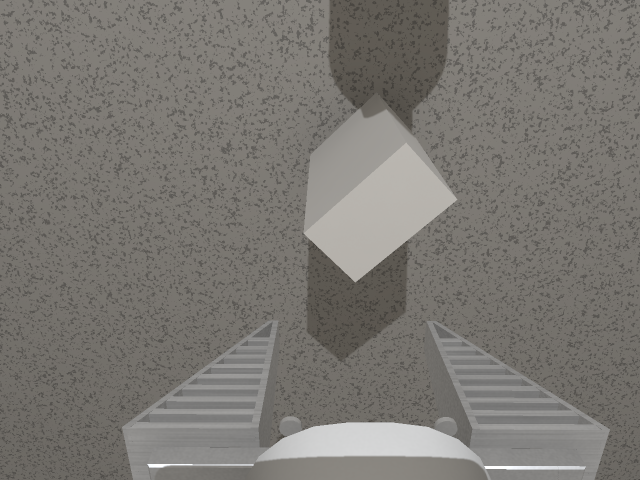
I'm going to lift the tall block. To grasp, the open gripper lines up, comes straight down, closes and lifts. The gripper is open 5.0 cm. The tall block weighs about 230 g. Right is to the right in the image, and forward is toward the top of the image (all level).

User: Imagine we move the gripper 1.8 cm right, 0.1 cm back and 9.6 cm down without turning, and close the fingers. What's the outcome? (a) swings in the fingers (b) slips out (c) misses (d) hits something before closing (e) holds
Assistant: d
